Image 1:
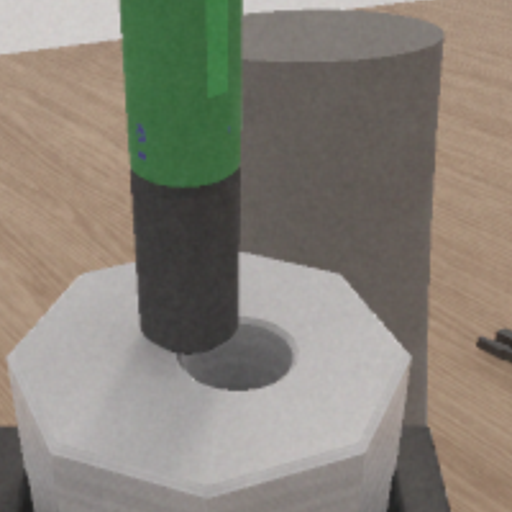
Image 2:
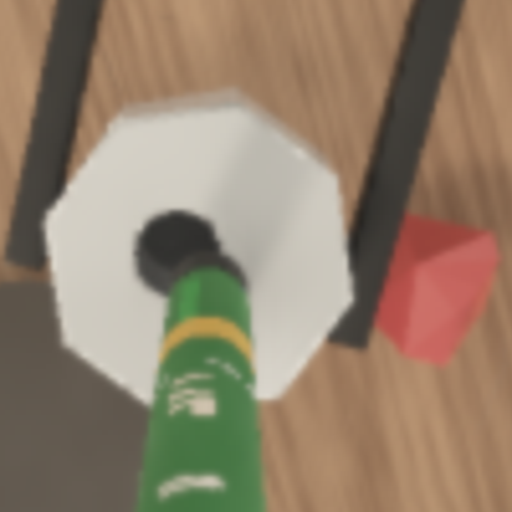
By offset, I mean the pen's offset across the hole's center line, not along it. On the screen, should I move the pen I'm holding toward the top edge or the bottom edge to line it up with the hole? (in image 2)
top
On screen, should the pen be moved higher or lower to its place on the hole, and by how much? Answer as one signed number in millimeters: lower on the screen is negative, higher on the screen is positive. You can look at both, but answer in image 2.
+3.3 mm
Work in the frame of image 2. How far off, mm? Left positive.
-3.1 mm
